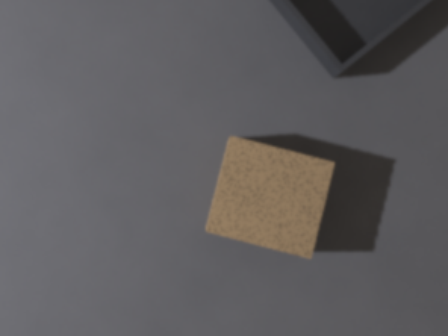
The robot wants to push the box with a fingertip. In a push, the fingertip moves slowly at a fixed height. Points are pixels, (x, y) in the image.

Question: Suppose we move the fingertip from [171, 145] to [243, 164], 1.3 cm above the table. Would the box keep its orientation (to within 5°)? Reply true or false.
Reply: false
